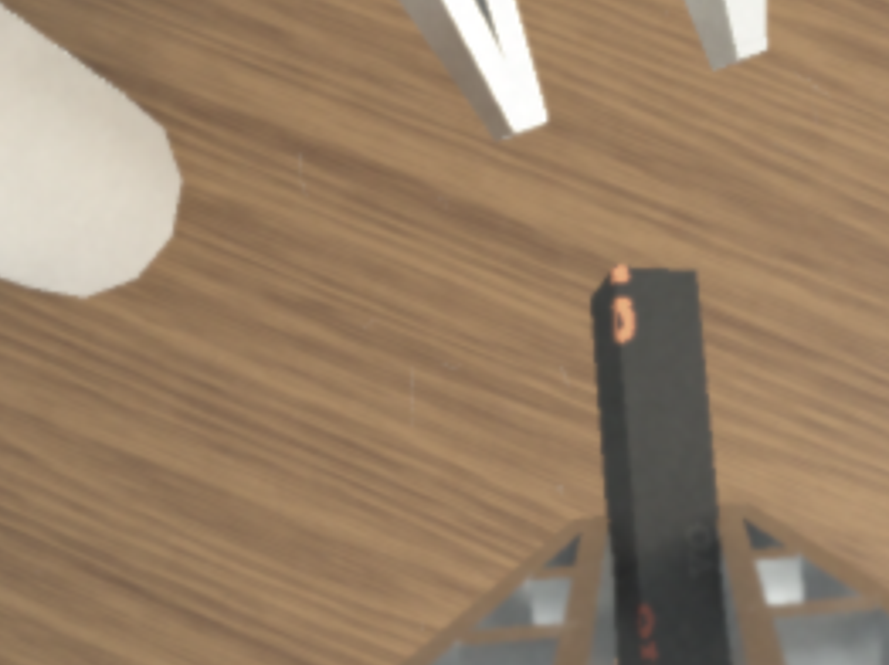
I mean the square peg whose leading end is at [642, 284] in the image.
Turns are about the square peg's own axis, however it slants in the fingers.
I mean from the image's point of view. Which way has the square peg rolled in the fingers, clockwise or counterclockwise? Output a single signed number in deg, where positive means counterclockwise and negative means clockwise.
-20.8
